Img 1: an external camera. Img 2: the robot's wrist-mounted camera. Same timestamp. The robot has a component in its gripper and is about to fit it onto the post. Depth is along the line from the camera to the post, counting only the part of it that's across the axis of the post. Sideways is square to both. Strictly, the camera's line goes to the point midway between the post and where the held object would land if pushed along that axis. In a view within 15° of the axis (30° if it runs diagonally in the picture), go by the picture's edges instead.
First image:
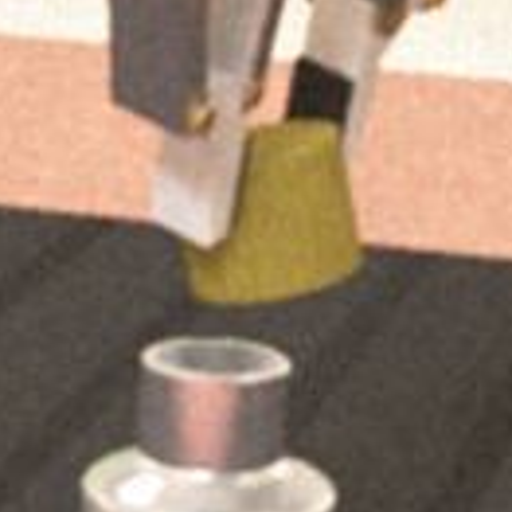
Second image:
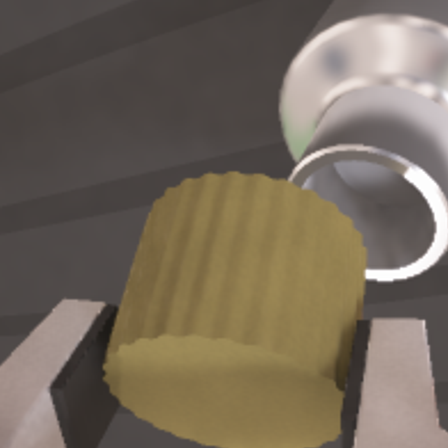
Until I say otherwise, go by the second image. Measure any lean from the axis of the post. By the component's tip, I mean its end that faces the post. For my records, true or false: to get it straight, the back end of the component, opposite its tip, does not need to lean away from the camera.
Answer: True
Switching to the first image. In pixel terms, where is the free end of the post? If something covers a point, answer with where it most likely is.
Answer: (216, 358)
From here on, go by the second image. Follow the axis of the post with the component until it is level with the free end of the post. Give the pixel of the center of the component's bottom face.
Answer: (288, 187)
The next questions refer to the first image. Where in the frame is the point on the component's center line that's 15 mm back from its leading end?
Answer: (262, 197)
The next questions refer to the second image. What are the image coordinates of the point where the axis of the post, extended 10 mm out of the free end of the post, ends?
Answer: (349, 261)
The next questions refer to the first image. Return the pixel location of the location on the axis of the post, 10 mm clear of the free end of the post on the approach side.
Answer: (218, 306)
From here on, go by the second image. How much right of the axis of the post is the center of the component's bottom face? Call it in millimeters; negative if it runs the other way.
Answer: -13
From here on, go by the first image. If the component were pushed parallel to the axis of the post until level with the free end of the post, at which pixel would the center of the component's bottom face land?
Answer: (272, 349)
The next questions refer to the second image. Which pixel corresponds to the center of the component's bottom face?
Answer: (255, 248)
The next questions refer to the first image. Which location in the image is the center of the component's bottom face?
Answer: (277, 273)
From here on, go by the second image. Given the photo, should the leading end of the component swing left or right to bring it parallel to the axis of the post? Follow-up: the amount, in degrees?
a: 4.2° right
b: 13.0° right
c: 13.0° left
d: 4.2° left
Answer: b
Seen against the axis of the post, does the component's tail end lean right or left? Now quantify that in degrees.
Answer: 13.0° right
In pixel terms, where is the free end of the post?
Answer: (366, 218)
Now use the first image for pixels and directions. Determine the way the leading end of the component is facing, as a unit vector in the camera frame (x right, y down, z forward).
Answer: [0.20, 0.93, 0.32]
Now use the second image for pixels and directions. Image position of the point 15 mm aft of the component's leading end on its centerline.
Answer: (238, 336)
